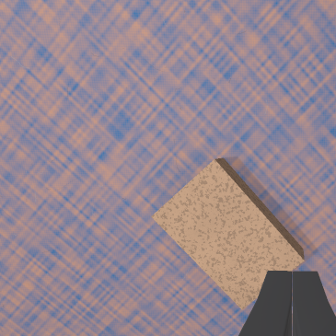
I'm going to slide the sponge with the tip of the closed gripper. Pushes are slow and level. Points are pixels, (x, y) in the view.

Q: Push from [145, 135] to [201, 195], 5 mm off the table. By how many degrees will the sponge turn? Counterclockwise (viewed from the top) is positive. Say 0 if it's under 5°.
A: 0
